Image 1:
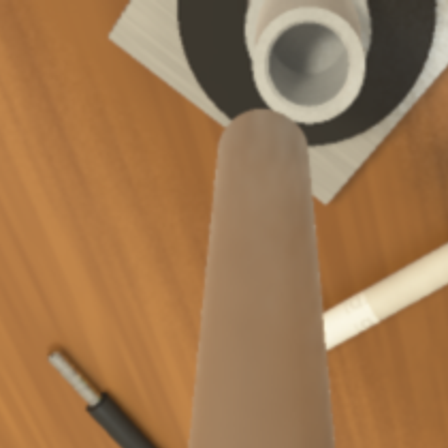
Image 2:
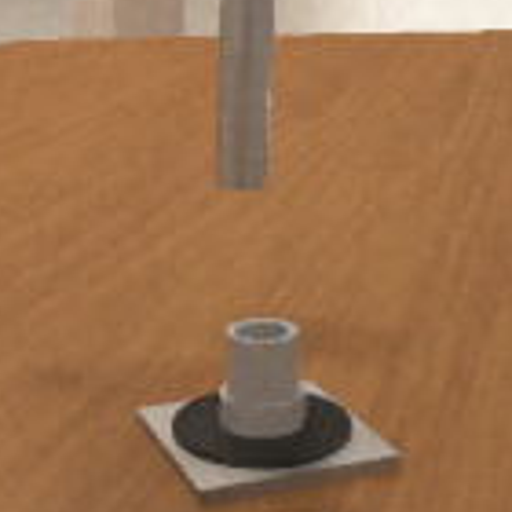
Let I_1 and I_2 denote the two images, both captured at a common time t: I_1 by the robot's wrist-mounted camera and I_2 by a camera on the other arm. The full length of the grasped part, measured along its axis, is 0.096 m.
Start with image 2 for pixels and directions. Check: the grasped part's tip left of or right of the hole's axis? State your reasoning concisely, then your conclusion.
Leading end at (239, 186), hole at (262, 330)
Gap along the axis ≈ 38.9 mm
Pushed straight in, it lands at (240, 325)
Its miss has a component of 21.3 px left
Scale that way ≈ 3.64 px/mm
Offset = 21.3 / 3.64 = 5.9 mm
Final answer: Left
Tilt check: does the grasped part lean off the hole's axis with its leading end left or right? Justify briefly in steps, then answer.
Leading end at (239, 186)
30 mm back along its center line: (244, 67)
If it were straight, that would be at (238, 67)
The difference has a component of 5.9 px right
At about 3.97 px/mm, that's 5.9 / 3.97 = 1.5 mm
Its tail end leans asin(1.5 / 30) = 3° that way, so its leading end points left
Final answer: Left
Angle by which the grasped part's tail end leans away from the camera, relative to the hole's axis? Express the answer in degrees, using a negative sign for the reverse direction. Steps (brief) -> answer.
If it were straight, the grasped part would be seen about 78° from end-on
It's seen about 80° from end-on
Its tail end leans 80 - 78 = 2° away from the camera, so its leading end points toward the camera
Final answer: 2
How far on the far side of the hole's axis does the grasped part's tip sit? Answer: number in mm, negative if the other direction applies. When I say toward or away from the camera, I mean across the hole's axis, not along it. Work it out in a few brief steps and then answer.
Image 2: leading end at (239, 186), hole at (262, 330)
Image 1: leading end at (263, 155), hole at (308, 67)
Let g be the gap along the axis, d the offset away from image 2's camera, and s the offset to the right in image 2
s ≈ -5.8 mm
In image 2 it looks 38.0 mm out along the axis: 0.94 g + 0.33 d = 38.0
In image 1 it looks 11.9 mm out along the axis: 0.33 g - 0.84 d - 0.44 s = 11.9
Solving: g = 39.0 mm, d = 4.2 mm
Final answer: 4.2
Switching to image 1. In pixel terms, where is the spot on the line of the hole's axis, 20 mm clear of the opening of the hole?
(309, 111)
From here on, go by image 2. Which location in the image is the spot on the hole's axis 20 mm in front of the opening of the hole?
(262, 259)
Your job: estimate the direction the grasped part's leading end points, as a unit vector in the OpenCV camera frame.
[0.00, 0.92, 0.38]
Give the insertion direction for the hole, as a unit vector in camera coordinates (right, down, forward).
[0.05, 0.91, 0.41]
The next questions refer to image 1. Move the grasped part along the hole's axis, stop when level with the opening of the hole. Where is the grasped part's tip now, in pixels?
(268, 63)
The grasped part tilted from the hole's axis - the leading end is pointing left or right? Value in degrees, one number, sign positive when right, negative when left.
-1
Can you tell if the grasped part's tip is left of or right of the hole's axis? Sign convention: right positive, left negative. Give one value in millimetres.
-7.1
